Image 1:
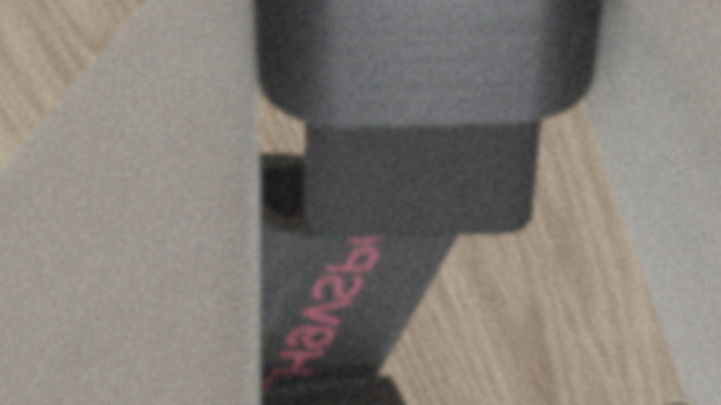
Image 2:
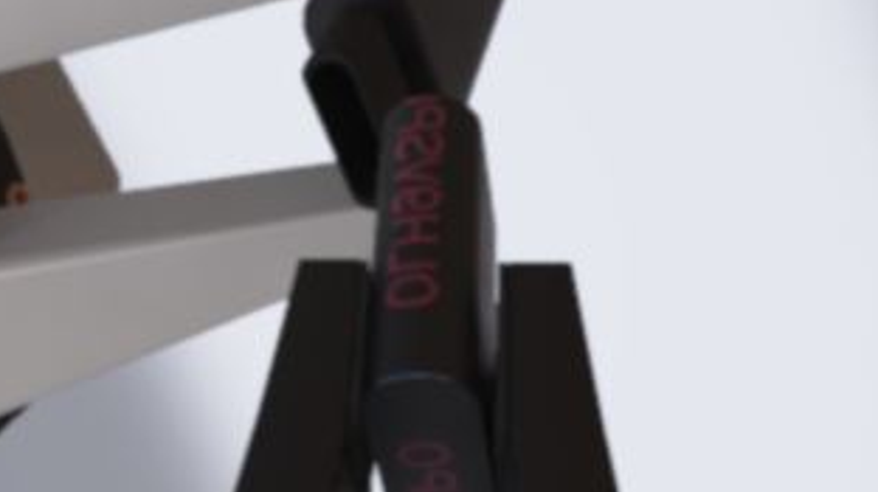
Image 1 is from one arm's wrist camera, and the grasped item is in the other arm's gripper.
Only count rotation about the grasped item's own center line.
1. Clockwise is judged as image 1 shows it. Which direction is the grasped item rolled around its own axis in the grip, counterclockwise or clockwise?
clockwise
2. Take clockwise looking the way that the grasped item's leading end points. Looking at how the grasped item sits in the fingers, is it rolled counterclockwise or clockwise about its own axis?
counterclockwise
